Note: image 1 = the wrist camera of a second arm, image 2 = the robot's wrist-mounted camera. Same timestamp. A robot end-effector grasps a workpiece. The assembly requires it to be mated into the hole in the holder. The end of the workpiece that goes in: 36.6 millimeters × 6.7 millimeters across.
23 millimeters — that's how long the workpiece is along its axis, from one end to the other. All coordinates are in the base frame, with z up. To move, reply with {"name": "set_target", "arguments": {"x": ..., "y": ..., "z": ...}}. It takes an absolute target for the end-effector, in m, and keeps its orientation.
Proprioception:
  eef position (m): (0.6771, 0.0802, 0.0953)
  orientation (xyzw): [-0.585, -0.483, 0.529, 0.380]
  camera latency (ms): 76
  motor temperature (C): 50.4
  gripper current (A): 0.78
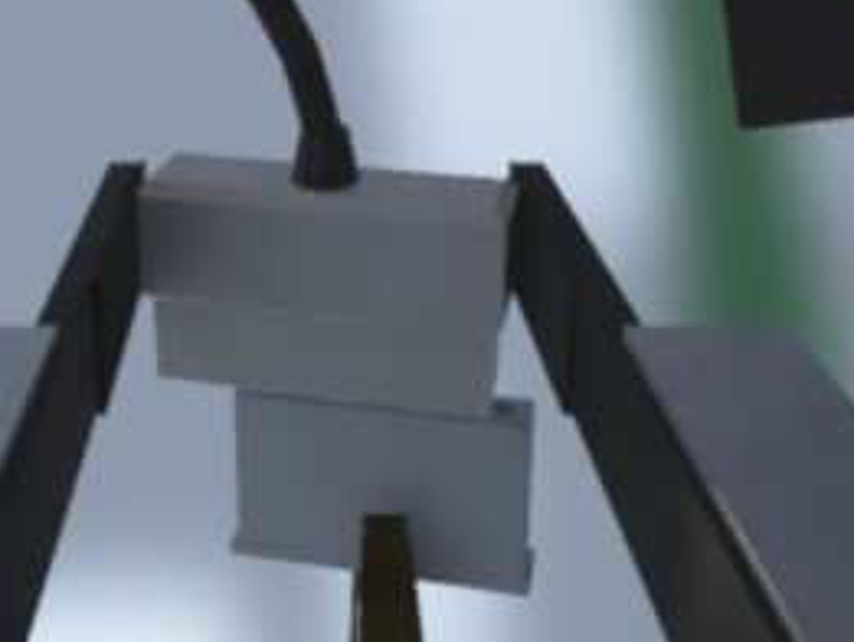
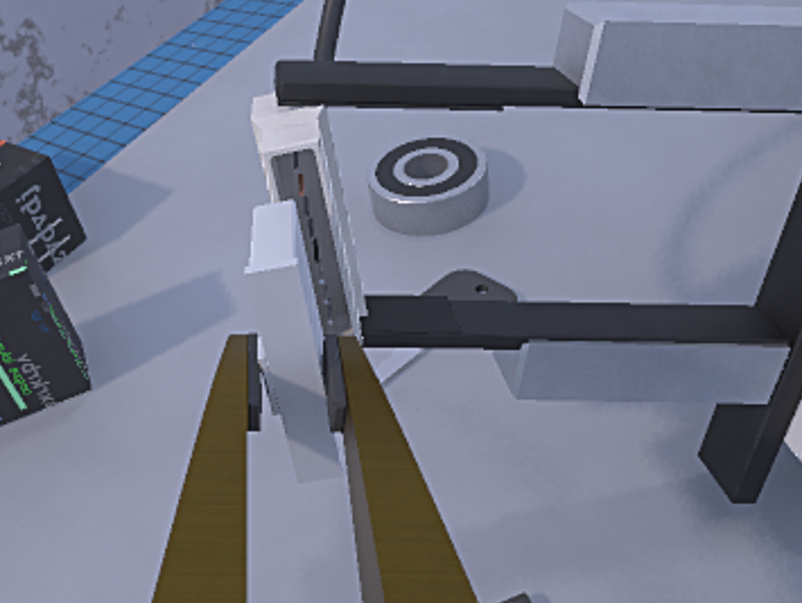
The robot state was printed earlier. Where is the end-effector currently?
(0.6771, 0.0802, 0.0953)
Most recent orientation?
[-0.585, -0.483, 0.529, 0.380]
